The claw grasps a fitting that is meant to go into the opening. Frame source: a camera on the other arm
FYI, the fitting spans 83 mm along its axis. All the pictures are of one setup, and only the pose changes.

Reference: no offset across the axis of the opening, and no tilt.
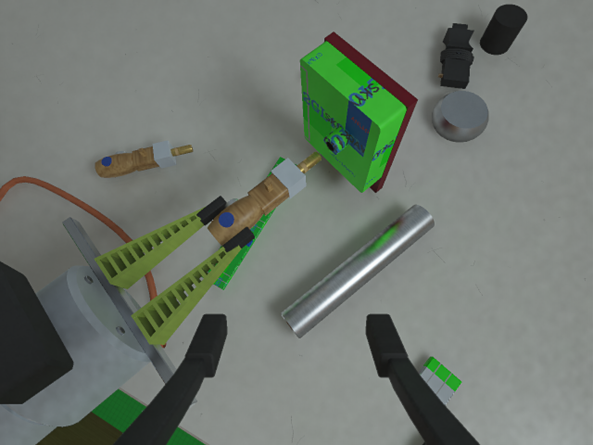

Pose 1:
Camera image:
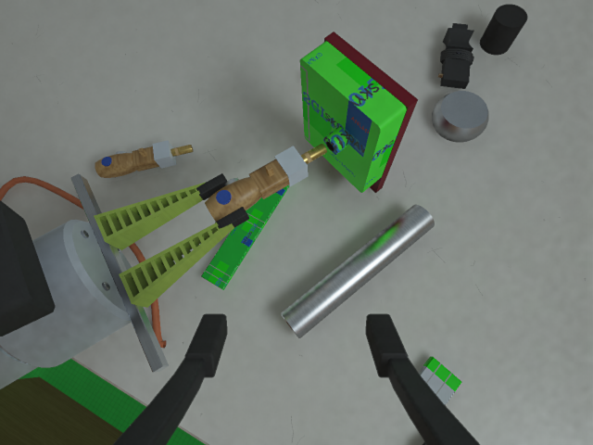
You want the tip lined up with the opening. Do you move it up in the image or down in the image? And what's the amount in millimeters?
Down, 1.5 mm
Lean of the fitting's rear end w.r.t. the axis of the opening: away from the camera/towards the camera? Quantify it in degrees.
Away, 4 degrees
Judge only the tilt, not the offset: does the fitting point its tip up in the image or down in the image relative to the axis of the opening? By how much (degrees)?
Down, 8 degrees
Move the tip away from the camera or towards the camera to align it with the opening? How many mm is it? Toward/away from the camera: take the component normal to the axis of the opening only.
Towards, 0.4 mm
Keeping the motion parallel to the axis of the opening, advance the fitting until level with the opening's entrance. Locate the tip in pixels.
(328, 144)

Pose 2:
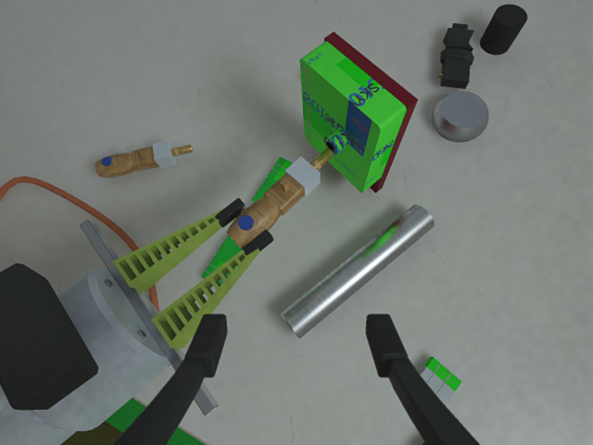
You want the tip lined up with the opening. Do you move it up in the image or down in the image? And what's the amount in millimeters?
Up, 2.8 mm
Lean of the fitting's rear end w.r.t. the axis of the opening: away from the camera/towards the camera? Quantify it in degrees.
Towards, 2 degrees
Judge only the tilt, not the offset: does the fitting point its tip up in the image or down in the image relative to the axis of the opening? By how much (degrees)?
Up, 4 degrees
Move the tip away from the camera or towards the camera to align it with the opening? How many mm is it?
Away, 1.3 mm
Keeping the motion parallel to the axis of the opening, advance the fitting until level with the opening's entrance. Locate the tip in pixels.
(333, 149)

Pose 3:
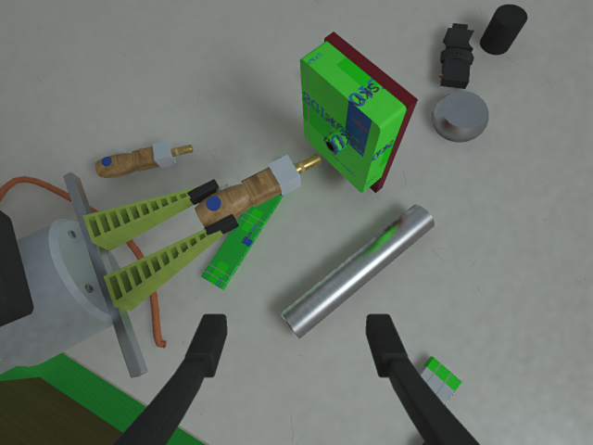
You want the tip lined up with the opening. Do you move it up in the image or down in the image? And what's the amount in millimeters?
Up, 1.4 mm
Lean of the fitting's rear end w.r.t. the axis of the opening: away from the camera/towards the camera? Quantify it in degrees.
Away, 5 degrees
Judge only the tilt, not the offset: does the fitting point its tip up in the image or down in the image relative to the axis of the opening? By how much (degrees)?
Down, 11 degrees
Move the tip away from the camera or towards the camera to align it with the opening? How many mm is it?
Away, 1.6 mm
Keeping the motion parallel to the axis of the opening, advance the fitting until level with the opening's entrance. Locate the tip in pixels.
(332, 147)

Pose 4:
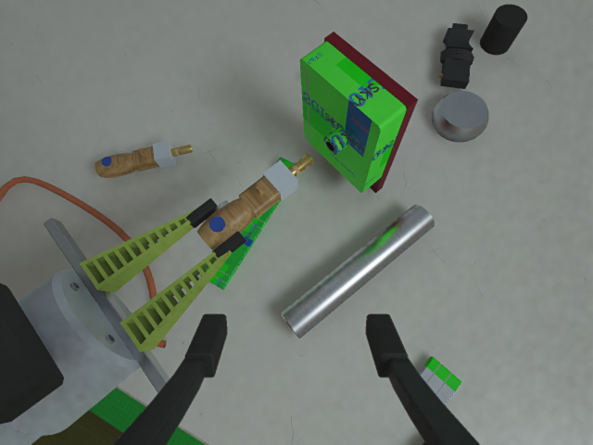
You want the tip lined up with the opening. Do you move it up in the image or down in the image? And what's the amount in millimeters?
Down, 2.0 mm
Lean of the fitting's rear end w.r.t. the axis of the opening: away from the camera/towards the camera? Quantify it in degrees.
0 degrees
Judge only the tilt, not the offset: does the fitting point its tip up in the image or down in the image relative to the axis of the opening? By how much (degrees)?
0 degrees
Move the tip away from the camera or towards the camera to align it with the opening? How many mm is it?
Away, 2.3 mm
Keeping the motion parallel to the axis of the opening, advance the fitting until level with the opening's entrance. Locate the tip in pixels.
(329, 143)

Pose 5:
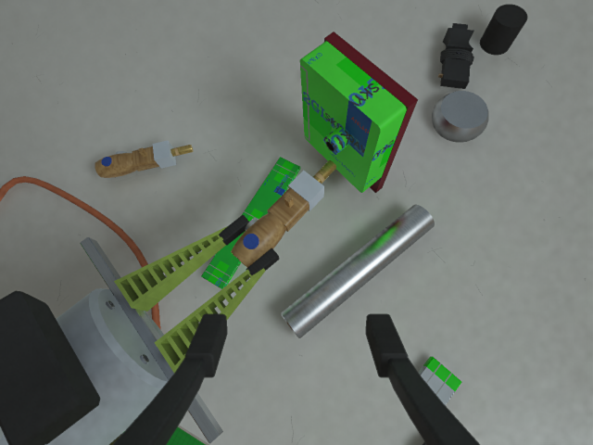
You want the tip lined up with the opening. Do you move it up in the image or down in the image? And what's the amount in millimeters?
Up, 9.9 mm
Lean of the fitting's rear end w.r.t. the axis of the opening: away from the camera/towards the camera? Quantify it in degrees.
Towards, 3 degrees
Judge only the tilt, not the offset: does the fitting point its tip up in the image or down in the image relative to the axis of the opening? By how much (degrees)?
Up, 7 degrees
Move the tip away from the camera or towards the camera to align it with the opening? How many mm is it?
Away, 5.2 mm
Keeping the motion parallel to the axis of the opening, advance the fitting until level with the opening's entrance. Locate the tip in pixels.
(341, 156)

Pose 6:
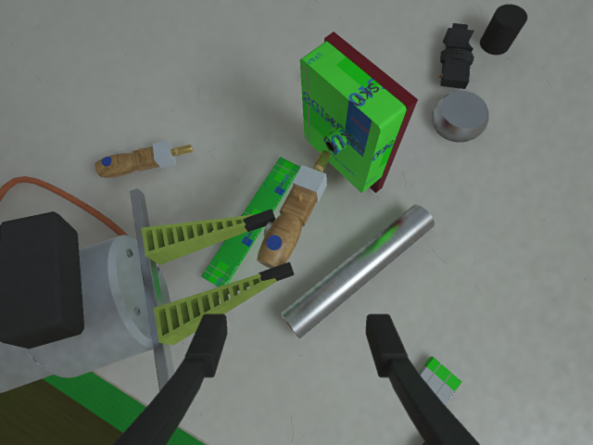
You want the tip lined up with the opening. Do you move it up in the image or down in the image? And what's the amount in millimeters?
Up, 2.1 mm
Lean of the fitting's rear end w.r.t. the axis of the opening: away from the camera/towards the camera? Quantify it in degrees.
Towards, 11 degrees
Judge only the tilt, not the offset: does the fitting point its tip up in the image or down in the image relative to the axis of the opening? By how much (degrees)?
Up, 21 degrees
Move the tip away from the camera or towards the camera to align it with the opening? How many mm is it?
Towards, 3.7 mm
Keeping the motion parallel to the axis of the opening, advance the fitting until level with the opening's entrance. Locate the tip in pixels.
(330, 150)

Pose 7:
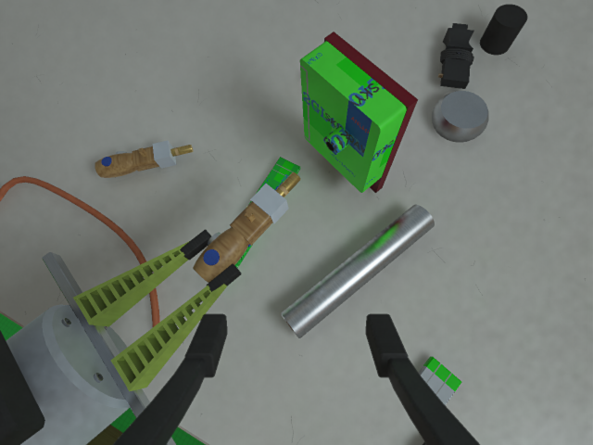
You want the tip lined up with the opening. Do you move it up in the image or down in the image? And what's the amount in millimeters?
Up, 1.7 mm
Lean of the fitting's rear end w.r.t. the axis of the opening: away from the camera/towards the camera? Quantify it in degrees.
Towards, 2 degrees
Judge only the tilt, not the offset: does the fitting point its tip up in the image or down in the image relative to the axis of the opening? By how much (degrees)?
Up, 8 degrees
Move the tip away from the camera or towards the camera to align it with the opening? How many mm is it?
Away, 2.6 mm
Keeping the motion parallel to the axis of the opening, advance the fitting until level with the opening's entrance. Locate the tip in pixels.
(332, 147)
